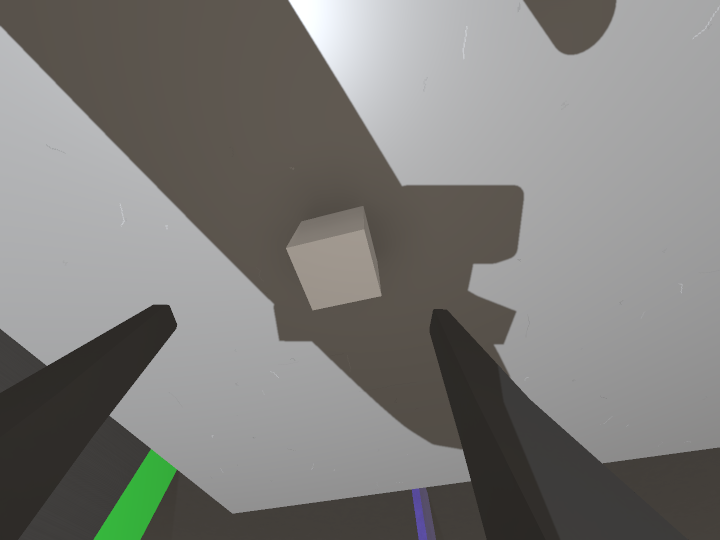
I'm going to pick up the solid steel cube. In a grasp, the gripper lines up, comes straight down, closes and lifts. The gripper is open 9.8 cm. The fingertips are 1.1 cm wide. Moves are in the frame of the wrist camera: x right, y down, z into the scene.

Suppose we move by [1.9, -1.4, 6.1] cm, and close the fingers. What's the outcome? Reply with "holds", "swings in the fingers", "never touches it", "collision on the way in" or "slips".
holds

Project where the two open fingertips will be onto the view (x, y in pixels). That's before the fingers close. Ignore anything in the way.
[275, 274] and [436, 277]

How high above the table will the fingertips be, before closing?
1.5 cm
